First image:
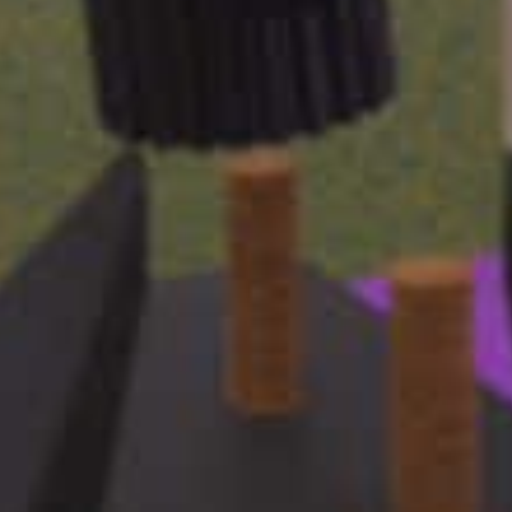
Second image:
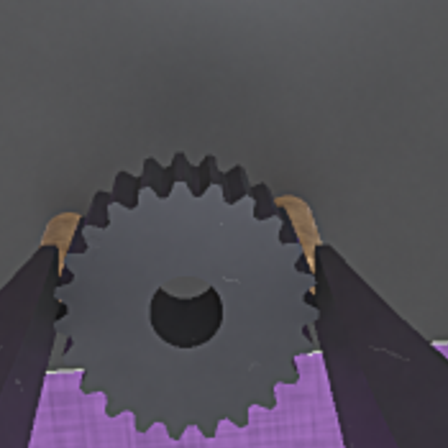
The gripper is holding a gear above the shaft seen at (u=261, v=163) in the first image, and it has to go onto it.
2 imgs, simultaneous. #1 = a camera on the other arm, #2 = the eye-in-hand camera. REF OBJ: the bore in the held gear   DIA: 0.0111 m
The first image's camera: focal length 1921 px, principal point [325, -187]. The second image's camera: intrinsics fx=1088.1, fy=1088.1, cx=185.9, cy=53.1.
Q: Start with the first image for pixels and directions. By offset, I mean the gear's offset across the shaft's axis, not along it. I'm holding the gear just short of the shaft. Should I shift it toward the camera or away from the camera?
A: I should shift it away from the camera.
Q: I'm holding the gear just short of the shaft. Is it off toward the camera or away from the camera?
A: It's off toward the camera.
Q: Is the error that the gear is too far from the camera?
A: No
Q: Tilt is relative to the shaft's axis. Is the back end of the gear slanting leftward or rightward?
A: It slants leftward.
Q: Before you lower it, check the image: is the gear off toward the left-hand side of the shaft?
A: Yes
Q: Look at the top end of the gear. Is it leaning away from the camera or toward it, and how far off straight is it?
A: Toward the camera, 2 degrees
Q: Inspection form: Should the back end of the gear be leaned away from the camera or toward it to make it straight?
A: The back end should be leaned 2° away from the camera.
